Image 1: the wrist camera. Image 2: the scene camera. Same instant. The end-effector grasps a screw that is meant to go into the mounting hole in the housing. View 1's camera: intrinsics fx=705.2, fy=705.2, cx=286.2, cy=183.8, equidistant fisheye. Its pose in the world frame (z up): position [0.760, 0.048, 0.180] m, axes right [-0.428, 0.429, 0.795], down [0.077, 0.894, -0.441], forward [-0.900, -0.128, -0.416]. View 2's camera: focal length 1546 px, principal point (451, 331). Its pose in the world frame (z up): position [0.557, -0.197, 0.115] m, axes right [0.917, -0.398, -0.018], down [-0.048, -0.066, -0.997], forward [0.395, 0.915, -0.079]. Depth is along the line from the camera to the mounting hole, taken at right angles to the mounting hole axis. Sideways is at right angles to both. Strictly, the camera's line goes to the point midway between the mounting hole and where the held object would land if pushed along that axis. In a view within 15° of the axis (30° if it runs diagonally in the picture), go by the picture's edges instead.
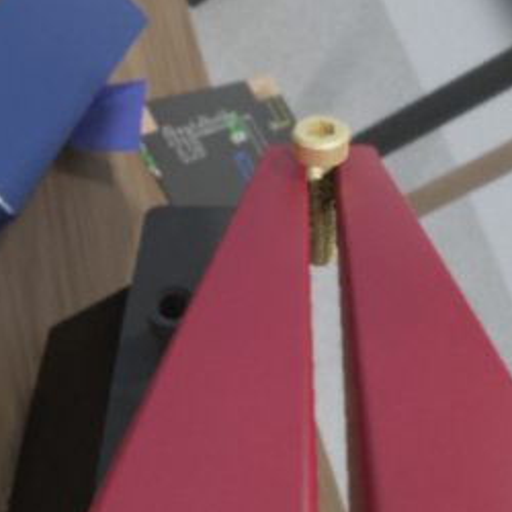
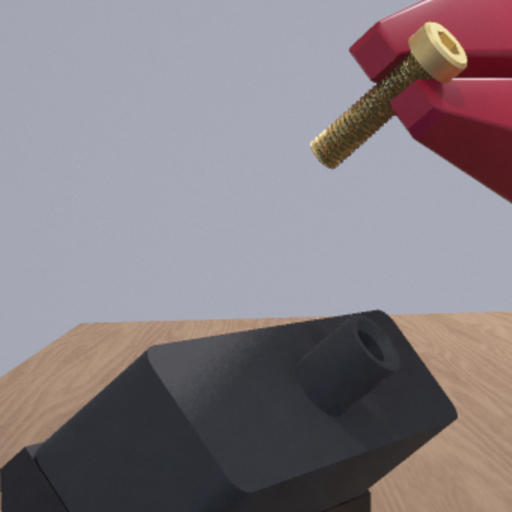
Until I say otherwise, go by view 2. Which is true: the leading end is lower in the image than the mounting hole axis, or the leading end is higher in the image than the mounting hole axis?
Higher
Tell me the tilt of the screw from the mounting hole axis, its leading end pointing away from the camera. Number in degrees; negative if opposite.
4
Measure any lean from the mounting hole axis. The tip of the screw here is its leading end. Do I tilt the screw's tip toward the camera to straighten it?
Yes.
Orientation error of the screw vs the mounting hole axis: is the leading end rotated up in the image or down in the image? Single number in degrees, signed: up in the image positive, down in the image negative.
1
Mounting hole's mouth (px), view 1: (172, 303)
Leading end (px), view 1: (320, 256)
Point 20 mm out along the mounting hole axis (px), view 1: (159, 235)
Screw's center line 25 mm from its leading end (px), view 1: (320, 148)
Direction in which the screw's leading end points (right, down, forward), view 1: [0.03, 0.78, 0.63]
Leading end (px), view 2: (323, 155)
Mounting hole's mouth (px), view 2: (375, 342)
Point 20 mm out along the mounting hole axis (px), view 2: (463, 268)
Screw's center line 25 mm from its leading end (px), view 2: (431, 58)
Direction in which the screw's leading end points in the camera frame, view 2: [-0.71, 0.56, 0.41]
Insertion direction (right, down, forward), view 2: [-0.72, 0.59, 0.35]
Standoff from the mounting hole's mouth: 12.5 mm
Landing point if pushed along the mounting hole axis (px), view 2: (271, 203)
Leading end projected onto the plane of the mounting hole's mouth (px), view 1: (317, 296)
